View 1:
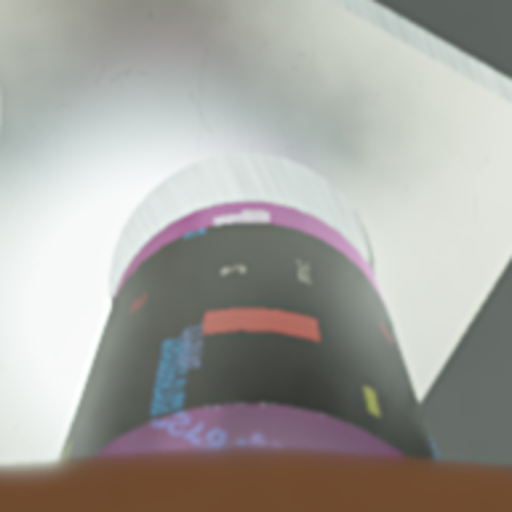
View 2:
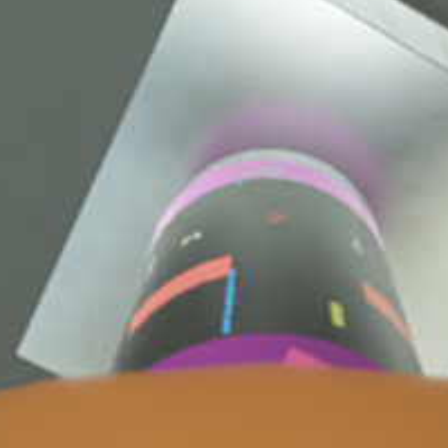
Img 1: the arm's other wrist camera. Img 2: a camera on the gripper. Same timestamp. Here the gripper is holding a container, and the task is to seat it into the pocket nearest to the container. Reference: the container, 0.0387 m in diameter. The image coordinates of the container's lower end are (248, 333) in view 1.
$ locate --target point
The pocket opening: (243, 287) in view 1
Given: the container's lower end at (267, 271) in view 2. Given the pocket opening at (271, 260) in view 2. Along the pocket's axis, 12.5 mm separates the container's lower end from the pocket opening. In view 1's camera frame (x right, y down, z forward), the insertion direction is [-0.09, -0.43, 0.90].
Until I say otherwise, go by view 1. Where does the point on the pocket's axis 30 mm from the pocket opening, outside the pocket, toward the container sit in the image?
(262, 363)
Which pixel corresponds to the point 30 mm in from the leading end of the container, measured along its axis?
(248, 424)
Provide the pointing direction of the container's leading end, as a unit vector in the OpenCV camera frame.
[-0.01, -0.44, 0.90]
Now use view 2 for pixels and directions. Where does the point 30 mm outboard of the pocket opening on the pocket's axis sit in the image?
(255, 328)
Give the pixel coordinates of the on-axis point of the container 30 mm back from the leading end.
(267, 348)
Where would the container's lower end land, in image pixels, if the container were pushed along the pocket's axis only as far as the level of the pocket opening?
(273, 246)
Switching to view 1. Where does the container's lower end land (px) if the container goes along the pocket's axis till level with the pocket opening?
(241, 304)
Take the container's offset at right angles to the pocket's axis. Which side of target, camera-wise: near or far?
Far.
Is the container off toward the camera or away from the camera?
away from the camera
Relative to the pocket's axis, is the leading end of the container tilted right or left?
right
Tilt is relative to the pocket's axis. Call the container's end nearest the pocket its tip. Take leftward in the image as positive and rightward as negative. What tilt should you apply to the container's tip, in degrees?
5°
